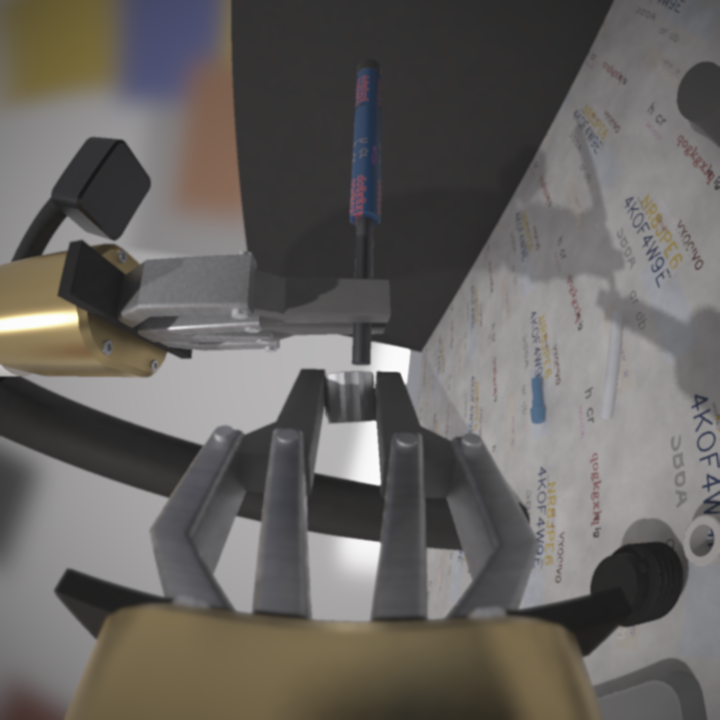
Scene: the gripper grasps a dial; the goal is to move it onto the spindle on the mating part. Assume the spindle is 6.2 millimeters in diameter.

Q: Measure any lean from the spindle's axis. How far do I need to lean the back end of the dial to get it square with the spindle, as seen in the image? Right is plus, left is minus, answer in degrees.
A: -5°

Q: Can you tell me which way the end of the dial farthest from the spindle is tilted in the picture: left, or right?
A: Right

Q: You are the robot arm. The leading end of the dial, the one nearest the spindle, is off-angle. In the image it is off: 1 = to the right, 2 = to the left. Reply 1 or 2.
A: 2

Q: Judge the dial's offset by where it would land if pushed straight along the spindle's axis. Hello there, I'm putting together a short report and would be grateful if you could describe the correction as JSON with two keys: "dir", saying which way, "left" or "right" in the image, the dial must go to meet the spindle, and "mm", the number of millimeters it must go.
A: {"dir": "right", "mm": 4}

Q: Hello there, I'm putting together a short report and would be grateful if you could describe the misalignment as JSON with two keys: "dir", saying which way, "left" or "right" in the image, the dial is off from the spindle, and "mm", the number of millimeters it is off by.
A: {"dir": "left", "mm": 4}

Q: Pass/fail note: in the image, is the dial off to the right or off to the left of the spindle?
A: Off to the left
